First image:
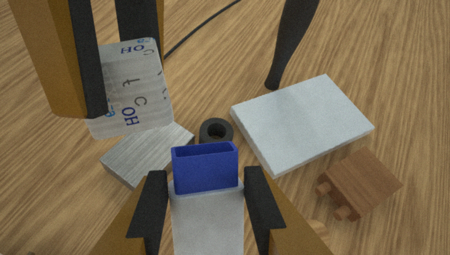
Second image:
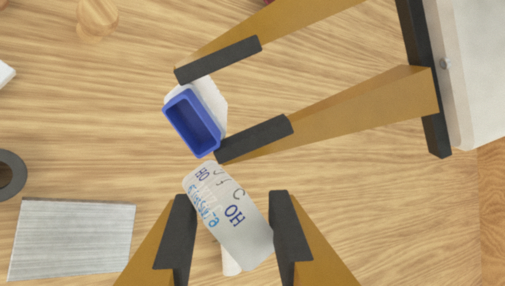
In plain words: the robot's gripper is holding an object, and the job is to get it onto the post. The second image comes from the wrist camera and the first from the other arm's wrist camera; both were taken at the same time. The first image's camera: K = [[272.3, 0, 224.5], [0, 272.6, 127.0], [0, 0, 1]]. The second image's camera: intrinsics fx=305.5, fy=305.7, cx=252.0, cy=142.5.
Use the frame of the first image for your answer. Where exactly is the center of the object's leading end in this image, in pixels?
(134, 120)
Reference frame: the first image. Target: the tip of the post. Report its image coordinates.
(204, 149)
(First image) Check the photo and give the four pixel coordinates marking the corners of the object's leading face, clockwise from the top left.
(97, 117), (171, 102), (175, 124), (91, 142)
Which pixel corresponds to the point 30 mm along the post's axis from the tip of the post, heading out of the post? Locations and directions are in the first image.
(200, 68)
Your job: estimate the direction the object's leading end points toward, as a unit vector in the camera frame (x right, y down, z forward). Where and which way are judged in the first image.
[0.09, 0.77, 0.63]
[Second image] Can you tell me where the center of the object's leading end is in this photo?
(216, 195)
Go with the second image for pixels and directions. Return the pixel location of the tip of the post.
(191, 127)
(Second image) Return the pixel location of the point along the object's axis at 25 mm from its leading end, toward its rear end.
(242, 230)
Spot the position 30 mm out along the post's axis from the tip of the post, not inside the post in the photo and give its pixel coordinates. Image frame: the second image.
(179, 157)
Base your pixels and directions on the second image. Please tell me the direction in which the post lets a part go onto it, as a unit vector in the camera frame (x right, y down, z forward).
[-0.07, -0.33, 0.94]
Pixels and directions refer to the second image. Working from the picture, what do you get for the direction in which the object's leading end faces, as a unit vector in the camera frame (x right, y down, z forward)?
[-0.42, -0.26, 0.87]
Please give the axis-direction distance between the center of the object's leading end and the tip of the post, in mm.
12.0 mm
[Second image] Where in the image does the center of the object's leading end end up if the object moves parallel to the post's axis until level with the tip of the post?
(217, 181)
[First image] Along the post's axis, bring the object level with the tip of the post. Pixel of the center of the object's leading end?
(138, 151)
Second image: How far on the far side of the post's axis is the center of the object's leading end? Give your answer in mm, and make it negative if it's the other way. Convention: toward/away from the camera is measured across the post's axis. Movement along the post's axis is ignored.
+20.0
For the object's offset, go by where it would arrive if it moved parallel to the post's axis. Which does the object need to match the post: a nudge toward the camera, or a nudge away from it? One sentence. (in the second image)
It needs a nudge toward the camera.
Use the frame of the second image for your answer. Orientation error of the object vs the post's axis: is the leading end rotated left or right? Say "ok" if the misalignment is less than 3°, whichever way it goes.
left
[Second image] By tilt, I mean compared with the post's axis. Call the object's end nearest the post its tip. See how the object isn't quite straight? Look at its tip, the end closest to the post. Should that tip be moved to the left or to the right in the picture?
Right
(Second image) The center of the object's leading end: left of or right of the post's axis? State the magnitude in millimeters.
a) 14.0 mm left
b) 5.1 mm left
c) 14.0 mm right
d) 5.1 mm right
c
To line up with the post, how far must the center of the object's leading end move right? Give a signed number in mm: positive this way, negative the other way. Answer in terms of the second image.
-14.0
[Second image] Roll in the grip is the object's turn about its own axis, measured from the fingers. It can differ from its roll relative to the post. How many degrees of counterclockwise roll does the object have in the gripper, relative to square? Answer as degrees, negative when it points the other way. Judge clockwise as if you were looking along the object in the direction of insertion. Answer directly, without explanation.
+30.6
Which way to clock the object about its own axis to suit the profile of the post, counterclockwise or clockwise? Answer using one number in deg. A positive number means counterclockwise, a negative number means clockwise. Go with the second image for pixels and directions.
+1.2
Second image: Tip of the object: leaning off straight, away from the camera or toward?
Away
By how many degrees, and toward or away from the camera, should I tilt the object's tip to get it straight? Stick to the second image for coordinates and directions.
7.5 degrees, toward the camera.
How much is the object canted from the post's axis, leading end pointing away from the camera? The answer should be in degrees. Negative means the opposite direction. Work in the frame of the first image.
+19.5
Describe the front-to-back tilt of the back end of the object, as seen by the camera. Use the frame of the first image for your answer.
Leaning toward the camera
